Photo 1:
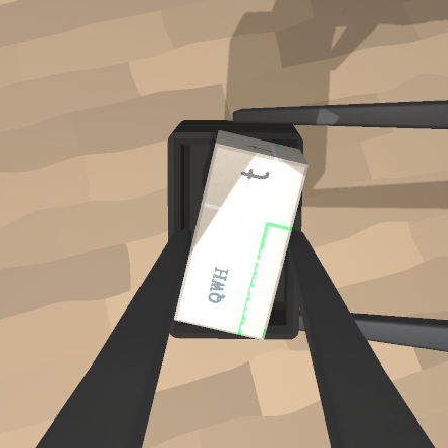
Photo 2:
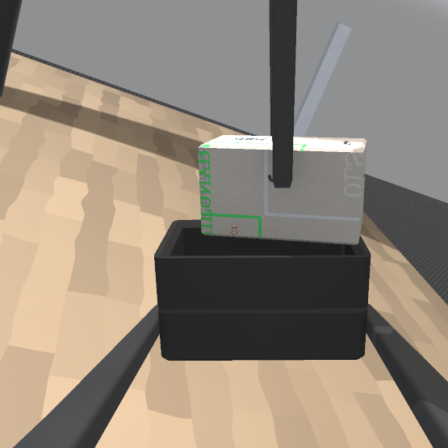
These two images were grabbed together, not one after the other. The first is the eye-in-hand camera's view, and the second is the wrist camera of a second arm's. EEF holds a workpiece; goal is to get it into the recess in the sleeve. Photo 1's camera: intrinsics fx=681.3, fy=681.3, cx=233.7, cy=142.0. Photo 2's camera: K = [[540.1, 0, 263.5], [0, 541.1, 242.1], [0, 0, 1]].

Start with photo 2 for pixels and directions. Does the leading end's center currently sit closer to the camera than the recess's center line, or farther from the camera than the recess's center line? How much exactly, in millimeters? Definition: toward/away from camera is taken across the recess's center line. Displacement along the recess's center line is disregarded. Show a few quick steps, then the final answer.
Photo 2: leading end at (284, 229), recess at (262, 236)
Photo 1: leading end at (240, 217), recess at (234, 238)
Let g be the gap along the axis, d the offset away from photo 2's camera, and s the offset to the right in photo 2
s ≈ 5.4 mm
In photo 2 it looks 1.7 mm out along the axis: 0.95 g + 0.31 d - 0.01 s = 1.7
In photo 1 it looks 1.1 mm across the axis (right is positive): -1.0 d = 1.1
Solving: g = 2.2 mm, d = -1.1 mm
Answer: closer, 1.1 mm
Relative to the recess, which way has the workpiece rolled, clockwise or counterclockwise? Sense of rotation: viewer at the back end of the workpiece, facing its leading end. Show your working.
Across its leading end, its midline runs from (215, 225) to (357, 233)
Matched to the recess, that would run from (212, 229) to (356, 228)
So it's rolled about 13° clockwise
Answer: clockwise
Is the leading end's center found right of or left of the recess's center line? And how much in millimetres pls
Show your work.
Leading end at (284, 229), recess at (262, 236)
Gap along the axis ≈ 2.2 mm
Pushed straight in, it lands at (284, 237)
Its miss has a component of 22.3 px right
Scale that way ≈ 4.14 px/mm
Offset = 22.3 / 4.14 = 5.4 mm
Answer: right, 5.4 mm
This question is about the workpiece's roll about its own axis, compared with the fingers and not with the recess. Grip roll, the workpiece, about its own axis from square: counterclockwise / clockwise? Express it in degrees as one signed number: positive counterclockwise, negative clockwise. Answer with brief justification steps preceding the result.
Across its leading end, its midline runs from (215, 225) to (357, 233)
Square in the fingers, that would run from (212, 229) to (356, 228)
So it's rolled about 13° clockwise
Answer: -13
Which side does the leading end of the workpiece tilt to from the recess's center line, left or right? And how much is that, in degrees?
0°
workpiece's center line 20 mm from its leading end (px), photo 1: (240, 243)
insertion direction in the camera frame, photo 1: [0.01, -0.14, 0.99]
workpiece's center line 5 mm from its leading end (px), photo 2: (285, 208)
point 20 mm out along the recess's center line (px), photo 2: (262, 153)
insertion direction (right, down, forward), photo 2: [0.00, 0.95, 0.32]
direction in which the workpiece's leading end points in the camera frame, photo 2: [0.00, 0.95, 0.32]
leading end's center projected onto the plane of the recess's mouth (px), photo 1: (240, 214)
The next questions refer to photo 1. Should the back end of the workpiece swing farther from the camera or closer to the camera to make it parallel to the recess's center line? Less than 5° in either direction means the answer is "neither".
neither
